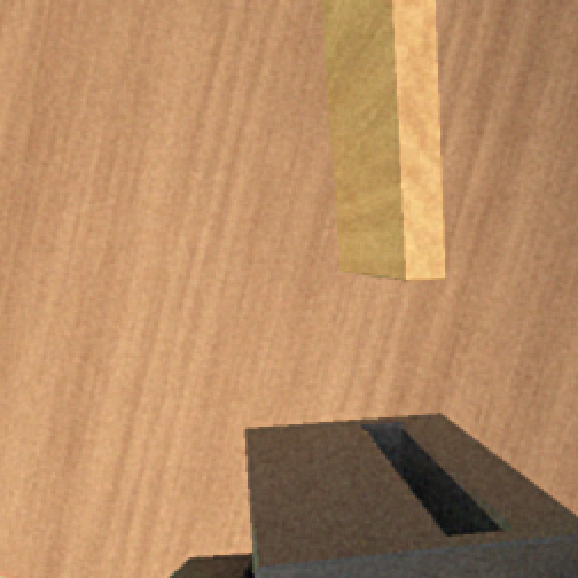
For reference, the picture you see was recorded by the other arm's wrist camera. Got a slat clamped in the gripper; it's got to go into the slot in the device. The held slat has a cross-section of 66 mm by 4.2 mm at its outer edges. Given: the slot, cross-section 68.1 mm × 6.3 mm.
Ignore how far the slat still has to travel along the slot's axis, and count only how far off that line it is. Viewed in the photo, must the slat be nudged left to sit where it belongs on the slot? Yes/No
No

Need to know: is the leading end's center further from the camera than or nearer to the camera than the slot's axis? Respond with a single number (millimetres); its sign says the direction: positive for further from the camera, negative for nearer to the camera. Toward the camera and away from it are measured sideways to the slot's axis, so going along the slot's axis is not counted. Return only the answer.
7.4
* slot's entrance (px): (419, 464)
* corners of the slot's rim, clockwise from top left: (364, 425), (400, 422), (507, 528), (449, 534)
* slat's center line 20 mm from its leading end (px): (371, 116)
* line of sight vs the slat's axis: 88.6°
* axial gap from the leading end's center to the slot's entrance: 25.3 mm
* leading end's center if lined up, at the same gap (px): (410, 274)
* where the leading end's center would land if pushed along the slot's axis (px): (390, 455)
